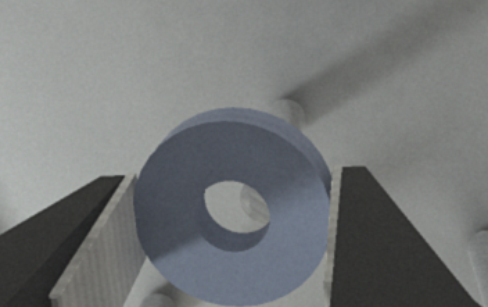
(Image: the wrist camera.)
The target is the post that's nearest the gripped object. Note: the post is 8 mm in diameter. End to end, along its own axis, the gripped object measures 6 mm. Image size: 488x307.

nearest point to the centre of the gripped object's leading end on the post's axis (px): (241,298)
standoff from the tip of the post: 40 mm
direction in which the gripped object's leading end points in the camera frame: [0.02, -0.37, 0.93]
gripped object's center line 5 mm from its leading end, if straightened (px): (236,211)
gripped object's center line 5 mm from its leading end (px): (233,214)
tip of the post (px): (265,202)
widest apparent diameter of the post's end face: 32 px
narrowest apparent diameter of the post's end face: 30 px
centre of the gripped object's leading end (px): (241,199)
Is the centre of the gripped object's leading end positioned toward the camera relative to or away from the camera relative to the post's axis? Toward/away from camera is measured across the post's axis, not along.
toward
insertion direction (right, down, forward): [-0.07, -0.31, 0.95]
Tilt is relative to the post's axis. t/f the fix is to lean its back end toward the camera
true
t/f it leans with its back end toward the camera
false
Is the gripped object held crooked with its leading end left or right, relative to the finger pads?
right
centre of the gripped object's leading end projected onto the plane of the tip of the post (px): (265,122)
